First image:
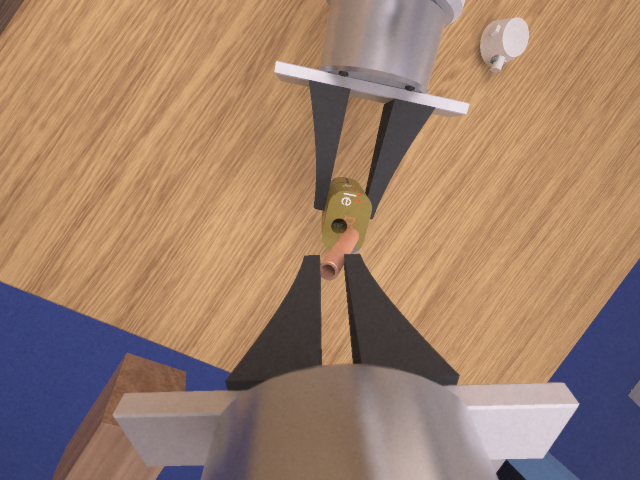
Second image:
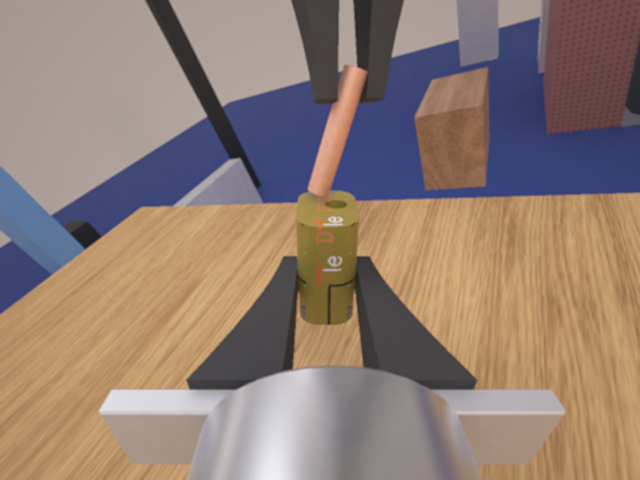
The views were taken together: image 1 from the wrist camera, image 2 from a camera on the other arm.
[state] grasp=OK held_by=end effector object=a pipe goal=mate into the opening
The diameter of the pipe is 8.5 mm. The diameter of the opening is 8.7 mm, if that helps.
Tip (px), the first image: [351, 235]
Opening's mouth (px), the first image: [339, 226]
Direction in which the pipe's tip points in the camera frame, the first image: [0.30, -0.33, 0.90]
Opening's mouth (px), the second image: [335, 204]
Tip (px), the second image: [318, 191]
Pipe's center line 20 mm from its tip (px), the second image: [333, 142]
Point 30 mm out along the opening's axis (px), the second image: [338, 125]
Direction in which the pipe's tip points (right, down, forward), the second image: [-0.29, 0.86, 0.42]
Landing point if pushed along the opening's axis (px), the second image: [318, 201]
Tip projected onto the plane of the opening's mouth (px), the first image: [350, 233]

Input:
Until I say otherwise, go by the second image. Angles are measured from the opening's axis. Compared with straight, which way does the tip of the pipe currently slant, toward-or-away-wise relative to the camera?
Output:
Toward the camera

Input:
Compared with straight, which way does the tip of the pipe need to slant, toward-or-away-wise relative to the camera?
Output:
Away from the camera

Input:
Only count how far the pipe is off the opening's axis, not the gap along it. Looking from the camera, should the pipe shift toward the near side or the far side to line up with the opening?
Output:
Near side

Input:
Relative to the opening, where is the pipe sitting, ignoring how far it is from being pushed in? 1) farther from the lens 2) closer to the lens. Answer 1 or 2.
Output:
1

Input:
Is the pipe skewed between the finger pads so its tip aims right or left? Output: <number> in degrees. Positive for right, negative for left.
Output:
-17.0

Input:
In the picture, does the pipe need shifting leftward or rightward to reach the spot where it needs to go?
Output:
It needs shifting rightward.

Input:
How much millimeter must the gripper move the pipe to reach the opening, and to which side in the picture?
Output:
7.1 mm to the right

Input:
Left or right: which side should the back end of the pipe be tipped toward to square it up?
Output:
Left

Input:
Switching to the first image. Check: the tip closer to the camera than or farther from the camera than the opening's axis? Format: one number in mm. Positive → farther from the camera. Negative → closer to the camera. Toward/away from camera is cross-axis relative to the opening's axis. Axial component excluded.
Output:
5.5

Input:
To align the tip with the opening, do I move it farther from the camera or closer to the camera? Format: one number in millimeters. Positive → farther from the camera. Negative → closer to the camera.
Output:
-5.5

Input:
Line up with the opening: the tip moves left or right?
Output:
Left

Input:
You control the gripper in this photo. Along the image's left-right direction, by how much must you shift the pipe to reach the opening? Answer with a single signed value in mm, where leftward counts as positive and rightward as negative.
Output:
+5.3 mm
